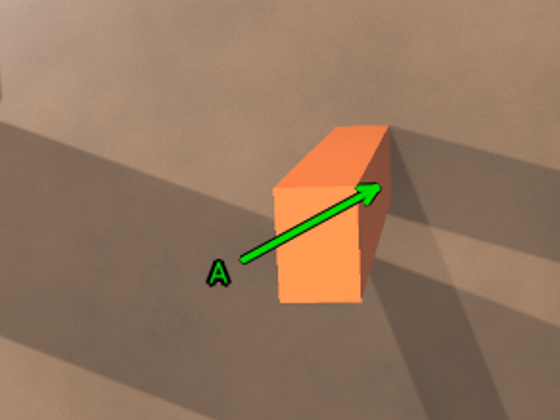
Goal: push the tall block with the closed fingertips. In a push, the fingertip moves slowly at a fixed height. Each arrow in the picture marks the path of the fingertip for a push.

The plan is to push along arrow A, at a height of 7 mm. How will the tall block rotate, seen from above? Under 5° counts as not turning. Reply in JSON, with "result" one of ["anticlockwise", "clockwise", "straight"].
{"result": "anticlockwise"}
